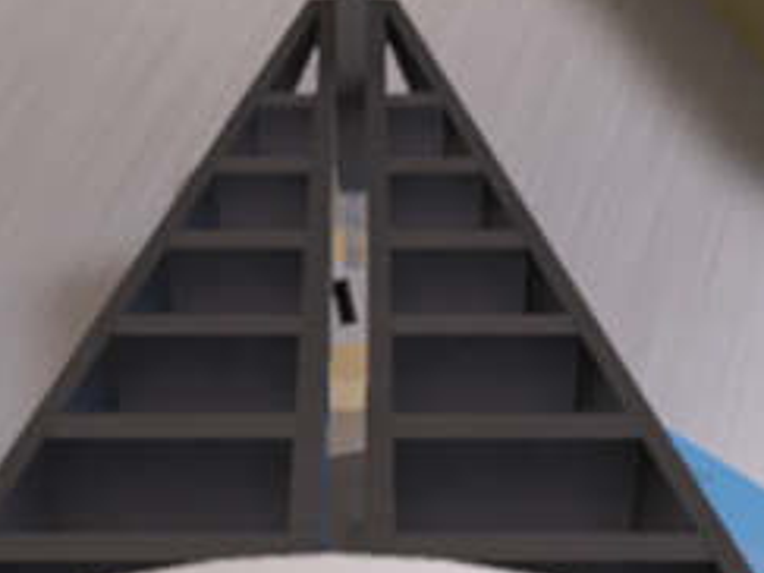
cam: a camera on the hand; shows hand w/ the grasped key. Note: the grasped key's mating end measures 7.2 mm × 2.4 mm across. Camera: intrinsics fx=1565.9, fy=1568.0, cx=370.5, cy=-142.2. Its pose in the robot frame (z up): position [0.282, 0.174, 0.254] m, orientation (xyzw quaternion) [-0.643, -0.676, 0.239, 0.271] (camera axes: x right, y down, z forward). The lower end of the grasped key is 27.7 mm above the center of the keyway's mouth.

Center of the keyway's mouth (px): (344, 301)
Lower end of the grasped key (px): (354, 262)
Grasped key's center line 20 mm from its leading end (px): (353, 143)
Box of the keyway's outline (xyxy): [330, 277, 358, 327]
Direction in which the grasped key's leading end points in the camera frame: [0.00, 0.87, 0.50]
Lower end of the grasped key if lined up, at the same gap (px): (353, 206)
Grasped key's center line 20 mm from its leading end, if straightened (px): (362, 183)
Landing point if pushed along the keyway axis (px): (344, 355)
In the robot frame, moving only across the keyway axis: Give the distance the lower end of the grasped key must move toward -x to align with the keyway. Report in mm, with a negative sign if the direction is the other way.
8
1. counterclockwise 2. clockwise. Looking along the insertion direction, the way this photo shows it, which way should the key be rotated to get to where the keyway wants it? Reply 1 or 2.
1
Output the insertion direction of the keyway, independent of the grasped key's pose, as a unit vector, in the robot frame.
[0.00, 0.00, -1.00]
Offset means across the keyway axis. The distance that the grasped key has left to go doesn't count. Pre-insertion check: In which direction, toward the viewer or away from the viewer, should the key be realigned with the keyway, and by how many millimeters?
Away from the viewer, 8 mm
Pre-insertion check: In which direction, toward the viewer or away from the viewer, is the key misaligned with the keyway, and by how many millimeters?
Toward the viewer, 8 mm
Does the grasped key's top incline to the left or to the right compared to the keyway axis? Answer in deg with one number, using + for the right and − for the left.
-5
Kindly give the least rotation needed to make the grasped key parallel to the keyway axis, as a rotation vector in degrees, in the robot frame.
[-4, 18, 0]
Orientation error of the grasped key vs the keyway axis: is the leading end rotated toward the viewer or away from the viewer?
Toward
